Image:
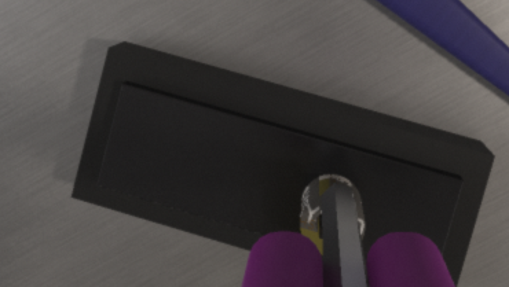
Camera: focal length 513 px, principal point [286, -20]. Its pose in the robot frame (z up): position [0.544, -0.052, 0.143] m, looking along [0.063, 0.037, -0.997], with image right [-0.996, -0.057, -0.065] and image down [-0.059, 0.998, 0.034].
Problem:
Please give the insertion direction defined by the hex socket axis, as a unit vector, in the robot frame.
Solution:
[0.00, 0.00, -1.00]

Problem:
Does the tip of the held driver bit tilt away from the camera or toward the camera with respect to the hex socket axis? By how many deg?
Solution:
Away, 1 degree

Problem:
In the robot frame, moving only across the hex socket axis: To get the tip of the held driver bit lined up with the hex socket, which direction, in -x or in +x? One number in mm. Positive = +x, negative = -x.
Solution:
1.0

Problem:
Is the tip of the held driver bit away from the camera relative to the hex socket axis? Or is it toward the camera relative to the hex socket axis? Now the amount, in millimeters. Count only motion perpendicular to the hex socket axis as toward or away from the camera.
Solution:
Toward, 6.8 mm

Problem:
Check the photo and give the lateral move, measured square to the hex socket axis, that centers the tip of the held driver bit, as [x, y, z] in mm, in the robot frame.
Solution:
[1.0, 6.9, 0.0]

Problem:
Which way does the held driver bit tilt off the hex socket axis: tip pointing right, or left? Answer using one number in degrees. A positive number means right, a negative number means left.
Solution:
0

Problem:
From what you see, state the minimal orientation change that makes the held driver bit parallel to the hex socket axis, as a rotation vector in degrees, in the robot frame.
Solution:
[-1, 0, 0]
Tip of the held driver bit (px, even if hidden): [338, 198]
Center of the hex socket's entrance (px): [332, 225]
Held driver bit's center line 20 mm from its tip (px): [342, 245]
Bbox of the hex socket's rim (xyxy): [314, 207, 350, 243]
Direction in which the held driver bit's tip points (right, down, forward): [0.06, -0.02, 1.00]
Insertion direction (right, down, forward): [0.07, -0.03, 1.00]
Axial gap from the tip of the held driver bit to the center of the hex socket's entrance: 1.2 mm
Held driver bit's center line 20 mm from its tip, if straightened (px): [342, 247]
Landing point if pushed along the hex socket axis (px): [338, 196]
